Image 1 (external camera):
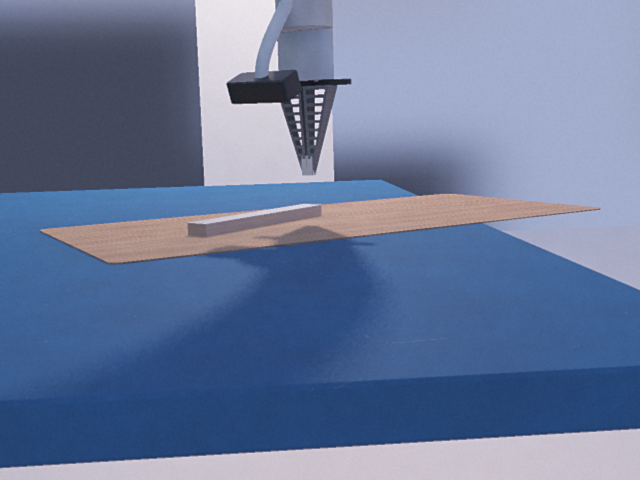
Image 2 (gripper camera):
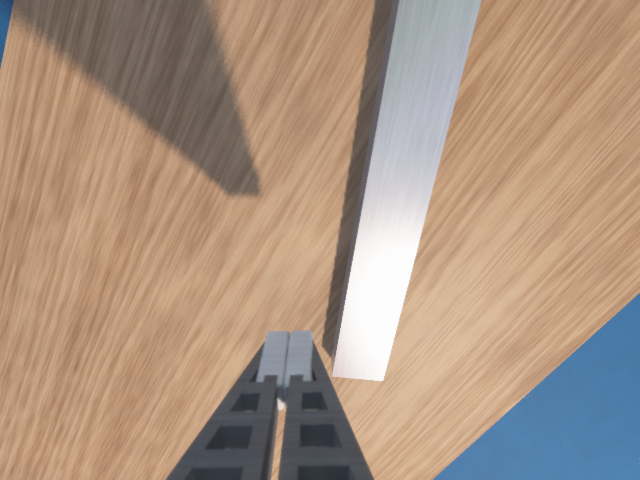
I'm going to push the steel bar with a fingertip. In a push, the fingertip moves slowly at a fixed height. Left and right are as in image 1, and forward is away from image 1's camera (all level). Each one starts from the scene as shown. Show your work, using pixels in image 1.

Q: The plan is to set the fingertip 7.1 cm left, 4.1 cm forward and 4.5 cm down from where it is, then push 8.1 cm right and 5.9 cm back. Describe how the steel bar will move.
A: Center of mass: (259, 218)
Path: (248, 214) to (319, 217)
Looking along the push, its line passes 3.6 cm left of the center of mass.
Pushing on the left turns it clockwise.
Answer: It slides, and turns clockwise by about 40° (seen from above).

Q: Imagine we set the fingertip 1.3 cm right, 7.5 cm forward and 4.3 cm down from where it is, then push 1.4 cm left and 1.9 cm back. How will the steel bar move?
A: Center of mass: (259, 218)
Path: (321, 207) to (309, 209)
The line of the push goes through the center of mass.
That leaves almost no lever to turn it.
Answer: It slides along with almost no turn.
